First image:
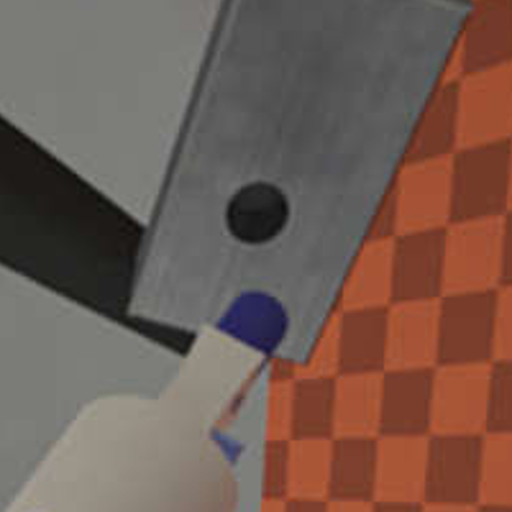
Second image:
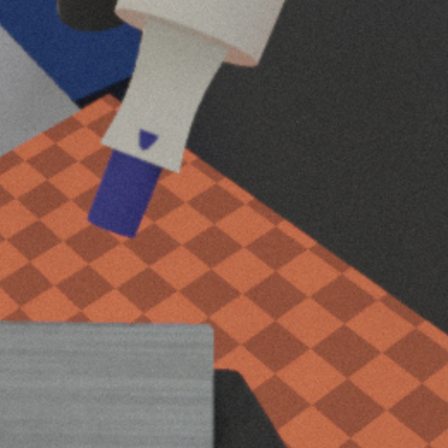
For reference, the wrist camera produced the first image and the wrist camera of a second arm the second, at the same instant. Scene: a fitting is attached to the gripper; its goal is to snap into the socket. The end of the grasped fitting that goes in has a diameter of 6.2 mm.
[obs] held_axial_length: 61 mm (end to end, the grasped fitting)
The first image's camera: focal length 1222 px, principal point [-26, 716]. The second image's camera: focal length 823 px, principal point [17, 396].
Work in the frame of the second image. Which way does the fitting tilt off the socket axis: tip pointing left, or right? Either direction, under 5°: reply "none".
Left

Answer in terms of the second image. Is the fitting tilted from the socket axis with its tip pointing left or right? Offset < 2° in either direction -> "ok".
Left

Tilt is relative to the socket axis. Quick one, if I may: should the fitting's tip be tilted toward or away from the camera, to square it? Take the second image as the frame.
Toward

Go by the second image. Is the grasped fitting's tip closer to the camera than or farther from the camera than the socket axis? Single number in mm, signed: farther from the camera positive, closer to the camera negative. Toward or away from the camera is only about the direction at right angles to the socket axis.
2.4
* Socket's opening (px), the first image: [256, 213]
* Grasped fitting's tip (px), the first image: [260, 316]
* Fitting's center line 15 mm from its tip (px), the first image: [190, 415]
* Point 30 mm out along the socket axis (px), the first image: [256, 356]
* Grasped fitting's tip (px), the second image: [110, 229]
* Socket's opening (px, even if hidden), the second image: [71, 331]
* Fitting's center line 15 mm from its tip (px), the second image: [159, 104]
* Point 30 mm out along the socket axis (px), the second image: [75, 78]
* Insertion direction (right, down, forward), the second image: [-0.02, 1.00, -0.03]
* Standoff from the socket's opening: 12.6 mm
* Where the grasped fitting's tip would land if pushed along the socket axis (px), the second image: [108, 333]
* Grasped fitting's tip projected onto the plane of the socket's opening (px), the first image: [260, 260]

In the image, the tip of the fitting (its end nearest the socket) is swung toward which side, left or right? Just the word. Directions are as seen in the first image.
right
